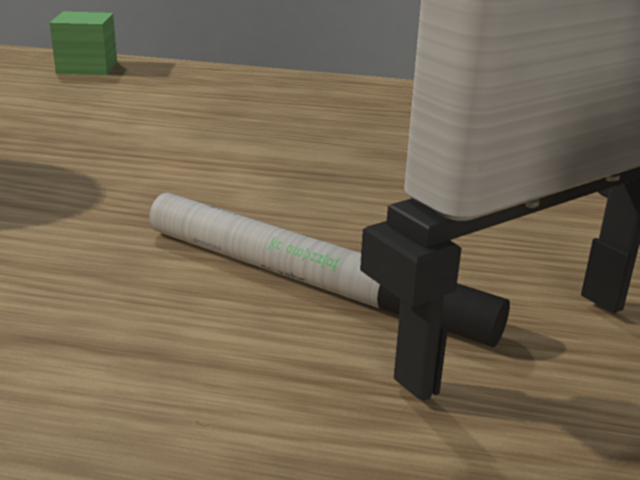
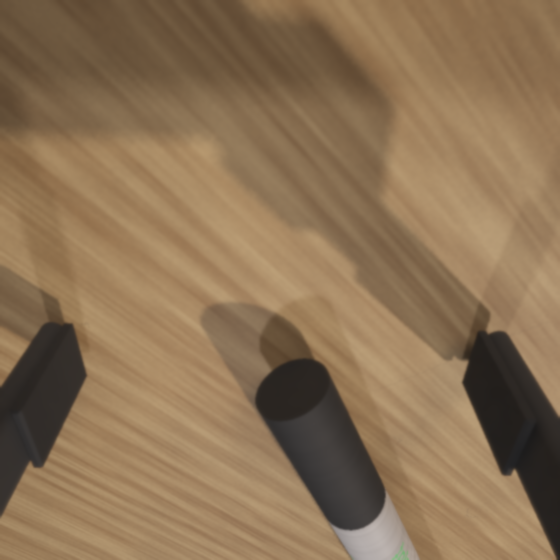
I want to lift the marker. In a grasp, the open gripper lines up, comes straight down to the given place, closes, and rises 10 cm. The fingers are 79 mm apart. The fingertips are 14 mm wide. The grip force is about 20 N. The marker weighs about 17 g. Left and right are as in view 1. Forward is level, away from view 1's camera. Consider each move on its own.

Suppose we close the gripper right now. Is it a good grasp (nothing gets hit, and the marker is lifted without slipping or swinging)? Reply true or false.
false

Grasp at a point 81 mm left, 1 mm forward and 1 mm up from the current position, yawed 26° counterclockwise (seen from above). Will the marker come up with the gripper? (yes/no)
no

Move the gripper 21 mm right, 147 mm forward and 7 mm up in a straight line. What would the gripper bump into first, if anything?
The marker

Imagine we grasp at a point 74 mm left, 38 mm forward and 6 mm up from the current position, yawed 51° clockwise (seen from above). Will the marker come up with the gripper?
No
